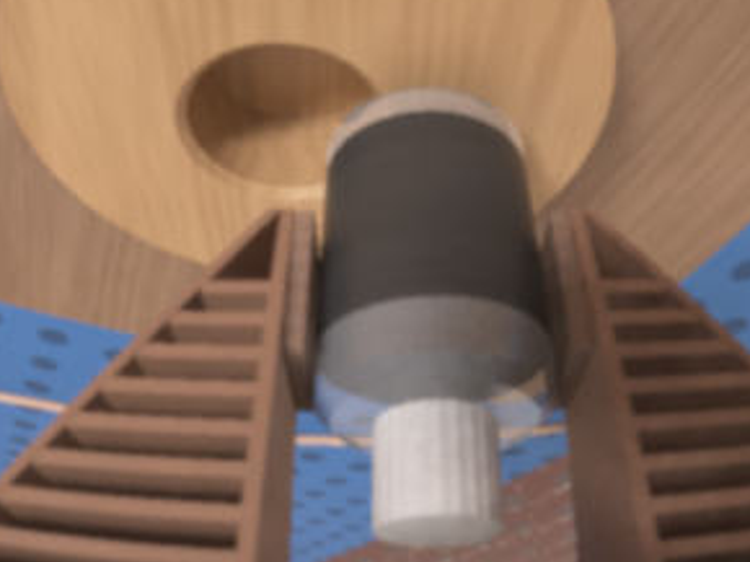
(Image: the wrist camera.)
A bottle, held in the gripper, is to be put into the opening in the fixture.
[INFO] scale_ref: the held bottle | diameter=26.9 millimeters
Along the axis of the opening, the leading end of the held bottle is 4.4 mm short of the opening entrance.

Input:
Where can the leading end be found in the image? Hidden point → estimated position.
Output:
(425, 151)

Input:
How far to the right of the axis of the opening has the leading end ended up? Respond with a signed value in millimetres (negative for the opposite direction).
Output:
20.1

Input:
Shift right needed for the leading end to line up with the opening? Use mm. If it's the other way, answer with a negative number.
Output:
-20.1

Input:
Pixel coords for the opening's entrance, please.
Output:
(283, 129)

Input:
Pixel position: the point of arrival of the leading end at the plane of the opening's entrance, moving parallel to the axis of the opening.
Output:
(424, 128)

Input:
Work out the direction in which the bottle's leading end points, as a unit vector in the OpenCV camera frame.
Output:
[0.00, -0.79, 0.61]

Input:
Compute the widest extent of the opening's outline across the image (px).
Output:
199

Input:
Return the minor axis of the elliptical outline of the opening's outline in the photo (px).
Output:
142

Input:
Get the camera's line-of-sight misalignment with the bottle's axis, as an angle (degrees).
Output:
46

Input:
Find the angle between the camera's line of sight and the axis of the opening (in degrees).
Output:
45

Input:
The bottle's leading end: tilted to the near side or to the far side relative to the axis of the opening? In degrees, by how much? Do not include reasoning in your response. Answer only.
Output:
0 deg

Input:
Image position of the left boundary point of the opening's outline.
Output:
(185, 126)

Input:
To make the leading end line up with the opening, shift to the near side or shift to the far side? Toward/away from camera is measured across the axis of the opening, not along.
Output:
far side

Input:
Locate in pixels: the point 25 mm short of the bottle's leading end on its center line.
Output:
(431, 305)

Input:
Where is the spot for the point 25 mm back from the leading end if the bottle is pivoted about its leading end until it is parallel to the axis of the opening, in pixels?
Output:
(431, 305)

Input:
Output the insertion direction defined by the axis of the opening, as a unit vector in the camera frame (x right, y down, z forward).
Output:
[0.00, -0.79, 0.61]
